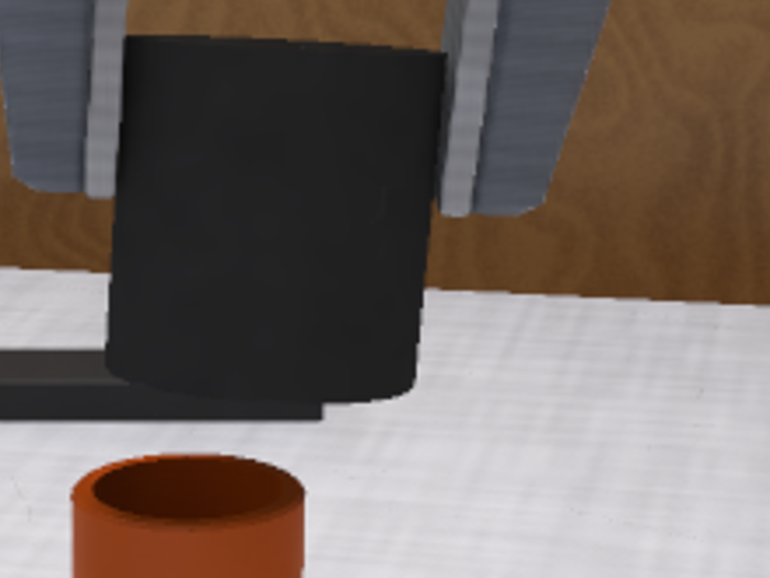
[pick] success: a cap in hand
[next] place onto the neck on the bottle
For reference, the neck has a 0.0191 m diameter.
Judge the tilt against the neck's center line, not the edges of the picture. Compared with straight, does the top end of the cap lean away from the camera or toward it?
away
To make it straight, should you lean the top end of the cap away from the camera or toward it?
toward
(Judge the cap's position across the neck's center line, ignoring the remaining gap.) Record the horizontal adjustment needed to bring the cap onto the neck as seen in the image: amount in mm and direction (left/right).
5.6 mm left
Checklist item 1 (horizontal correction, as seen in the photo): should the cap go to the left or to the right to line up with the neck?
Left
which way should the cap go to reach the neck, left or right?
left
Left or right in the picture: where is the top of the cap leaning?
Right
